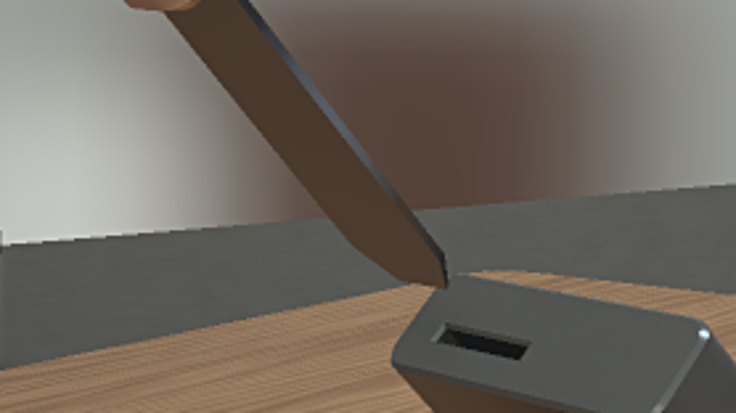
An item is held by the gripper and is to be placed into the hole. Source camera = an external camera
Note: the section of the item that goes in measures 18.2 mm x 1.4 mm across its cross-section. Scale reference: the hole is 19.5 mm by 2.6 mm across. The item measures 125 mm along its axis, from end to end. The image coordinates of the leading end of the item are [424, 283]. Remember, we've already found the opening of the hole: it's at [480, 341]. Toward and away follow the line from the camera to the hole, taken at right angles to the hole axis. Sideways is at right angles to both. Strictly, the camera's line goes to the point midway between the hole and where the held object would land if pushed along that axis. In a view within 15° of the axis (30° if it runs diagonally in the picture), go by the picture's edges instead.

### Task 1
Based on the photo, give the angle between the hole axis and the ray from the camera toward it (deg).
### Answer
54
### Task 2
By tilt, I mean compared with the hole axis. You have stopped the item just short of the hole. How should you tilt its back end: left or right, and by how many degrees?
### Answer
Left, 2°
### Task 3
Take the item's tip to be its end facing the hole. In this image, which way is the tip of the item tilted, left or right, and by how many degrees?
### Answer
Left, 2 degrees
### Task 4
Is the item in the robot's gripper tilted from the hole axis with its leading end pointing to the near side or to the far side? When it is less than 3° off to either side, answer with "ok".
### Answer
Far side
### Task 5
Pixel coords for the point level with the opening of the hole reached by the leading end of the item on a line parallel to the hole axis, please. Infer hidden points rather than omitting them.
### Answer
[481, 351]
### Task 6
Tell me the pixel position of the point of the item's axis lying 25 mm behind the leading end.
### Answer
[337, 173]
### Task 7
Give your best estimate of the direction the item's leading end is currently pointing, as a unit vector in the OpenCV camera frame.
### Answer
[0.41, 0.70, 0.58]
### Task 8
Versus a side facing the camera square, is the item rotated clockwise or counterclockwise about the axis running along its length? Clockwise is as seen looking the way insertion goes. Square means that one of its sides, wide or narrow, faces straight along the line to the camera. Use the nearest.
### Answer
Counterclockwise
